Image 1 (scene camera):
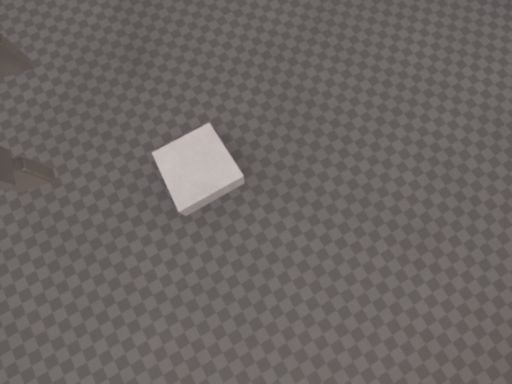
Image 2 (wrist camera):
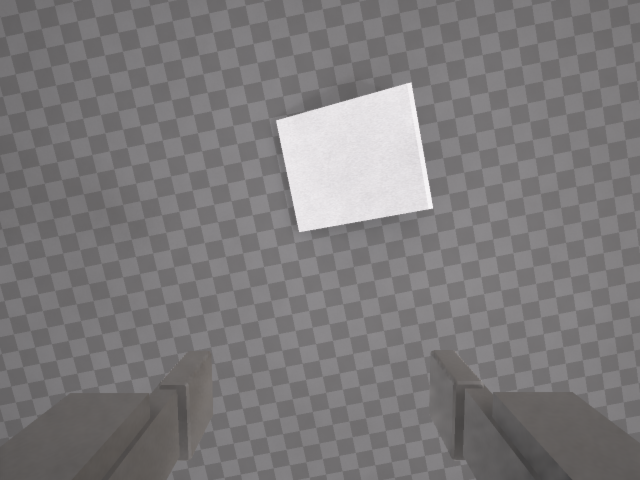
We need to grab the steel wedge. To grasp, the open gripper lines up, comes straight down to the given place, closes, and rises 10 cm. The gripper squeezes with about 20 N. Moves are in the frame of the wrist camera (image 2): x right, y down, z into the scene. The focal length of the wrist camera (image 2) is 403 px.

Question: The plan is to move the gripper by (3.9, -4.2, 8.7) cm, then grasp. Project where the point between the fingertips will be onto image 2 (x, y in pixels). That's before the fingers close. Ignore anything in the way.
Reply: (401, 232)

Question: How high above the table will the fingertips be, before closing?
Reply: 1.4 cm

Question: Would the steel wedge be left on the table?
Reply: Yes
